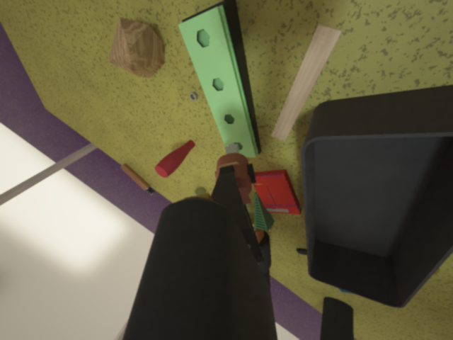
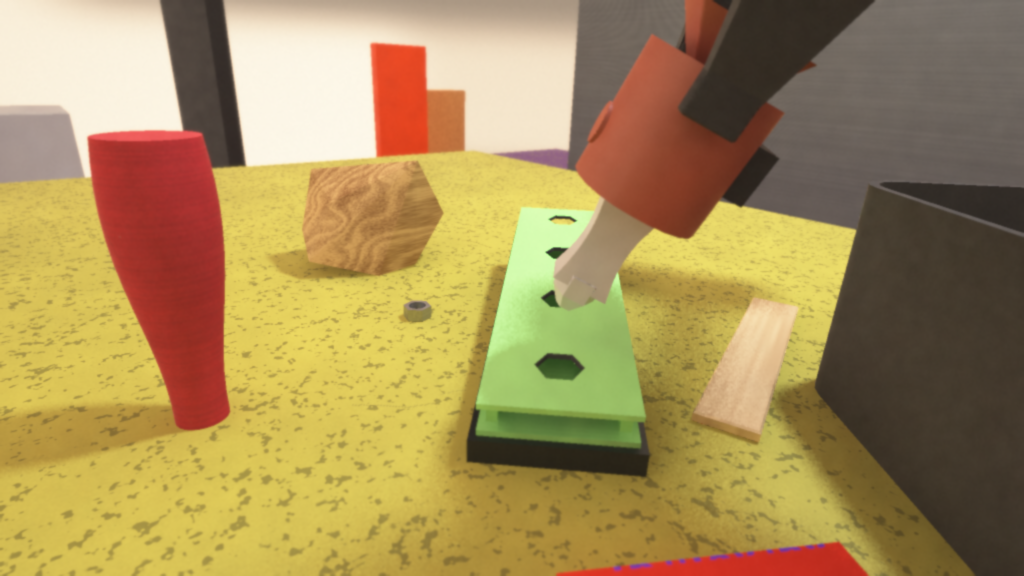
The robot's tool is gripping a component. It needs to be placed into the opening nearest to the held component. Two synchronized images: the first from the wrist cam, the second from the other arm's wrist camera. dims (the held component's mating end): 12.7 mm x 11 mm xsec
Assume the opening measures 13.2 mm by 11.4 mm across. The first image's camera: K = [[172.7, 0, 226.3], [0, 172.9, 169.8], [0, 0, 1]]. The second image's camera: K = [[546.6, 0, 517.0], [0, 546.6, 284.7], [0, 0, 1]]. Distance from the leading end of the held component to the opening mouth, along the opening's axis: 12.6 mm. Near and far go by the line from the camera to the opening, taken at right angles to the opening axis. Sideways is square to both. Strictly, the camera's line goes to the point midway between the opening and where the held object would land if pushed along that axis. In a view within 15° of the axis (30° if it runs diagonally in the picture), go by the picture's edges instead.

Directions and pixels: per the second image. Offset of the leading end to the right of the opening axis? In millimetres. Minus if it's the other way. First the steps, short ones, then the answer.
Leading end at (564, 304), opening at (559, 366)
Gap along the axis ≈ 12.6 mm
Pushed straight in, it lands at (561, 342)
Its miss has a component of 0.1 px to the right
Scale that way ≈ 3.57 px/mm
Offset = 0.1 / 3.57 = 0.0 mm
So: 0.0
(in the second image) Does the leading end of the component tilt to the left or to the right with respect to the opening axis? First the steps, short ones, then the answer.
Leading end at (564, 304)
50 mm back along its center line: (667, 148)
If it were straight, that would be at (578, 121)
The difference has a component of 91.0 px to the right
At about 4.23 px/mm, that's 91.0 / 4.23 = 21.5 mm
Its tail end leans asin(21.5 / 50) = 25° that way, so its leading end points to the left
So: Left
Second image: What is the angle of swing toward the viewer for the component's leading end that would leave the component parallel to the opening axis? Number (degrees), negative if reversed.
1
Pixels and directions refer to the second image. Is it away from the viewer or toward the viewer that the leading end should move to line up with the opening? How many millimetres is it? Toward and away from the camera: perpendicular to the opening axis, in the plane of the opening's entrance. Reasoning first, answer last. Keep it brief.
The second image: leading end at (564, 304), opening at (559, 366)
The first image: leading end at (231, 144), opening at (238, 146)
Let g be the gap along the axis, d the offset away from the second image's camera, and s the offset to the right in the second image
s ≈ 0.0 mm
In the second image it looks 17.2 mm out along the axis: 0.82 g + 0.57 d = 17.2
In the first image it looks 2.5 mm out along the axis: 0.72 g - 0.55 d - 0.42 s = 2.5
Solving: g = 12.6 mm, d = 12.0 mm
So: 12.0 mm toward
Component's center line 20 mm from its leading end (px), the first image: (232, 155)
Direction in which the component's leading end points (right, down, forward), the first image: [0.00, -0.70, 0.71]
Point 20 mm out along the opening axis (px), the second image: (564, 301)
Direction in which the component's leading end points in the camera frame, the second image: [-0.45, 0.76, 0.46]
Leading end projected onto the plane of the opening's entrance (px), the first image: (235, 138)
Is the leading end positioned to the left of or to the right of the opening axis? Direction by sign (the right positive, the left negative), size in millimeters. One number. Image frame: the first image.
-7.5
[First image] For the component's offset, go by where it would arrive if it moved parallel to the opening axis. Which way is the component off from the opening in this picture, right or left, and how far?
Left, 7.5 mm
